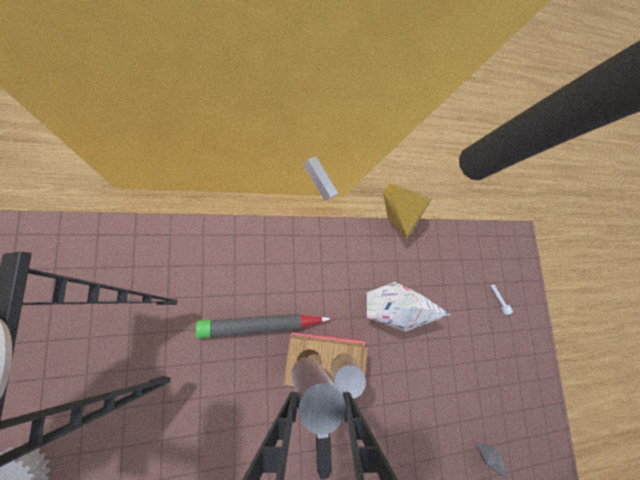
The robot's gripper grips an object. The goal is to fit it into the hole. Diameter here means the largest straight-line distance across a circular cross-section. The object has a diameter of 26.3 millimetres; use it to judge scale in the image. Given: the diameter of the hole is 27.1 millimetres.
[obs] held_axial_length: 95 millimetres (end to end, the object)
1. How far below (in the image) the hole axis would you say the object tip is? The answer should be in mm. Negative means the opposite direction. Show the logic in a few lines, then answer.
Tip at (306, 373), hole at (309, 362)
Gap along the axis ≈ 60.1 mm
Pushed straight in, it lands at (309, 361)
Its miss has a component of 1.3 px up in the image
Scale that way ≈ 1.0 px/mm
Offset = 1.3 / 1.0 = 1.3 mm
=> -1.3
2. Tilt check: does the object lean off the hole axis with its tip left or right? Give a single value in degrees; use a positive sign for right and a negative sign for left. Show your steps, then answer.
Tip at (306, 373)
50 mm back along its center line: (313, 388)
If it were straight, that would be at (303, 388)
The difference has a component of 9.7 px right
At about 1.42 px/mm, that's 9.7 / 1.42 = 6.8 mm
Its rear end leans asin(6.8 / 50) = 8° that way, so its tip points left
=> -8
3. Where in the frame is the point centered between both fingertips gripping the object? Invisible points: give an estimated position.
(320, 400)
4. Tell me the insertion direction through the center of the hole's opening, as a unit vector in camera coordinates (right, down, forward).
[0.00, 0.22, 0.98]
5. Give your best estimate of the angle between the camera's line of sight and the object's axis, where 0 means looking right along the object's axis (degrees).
12°
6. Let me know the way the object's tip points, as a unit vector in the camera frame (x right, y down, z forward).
[-0.14, 0.22, 0.97]
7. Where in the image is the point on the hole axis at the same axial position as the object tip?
(306, 375)
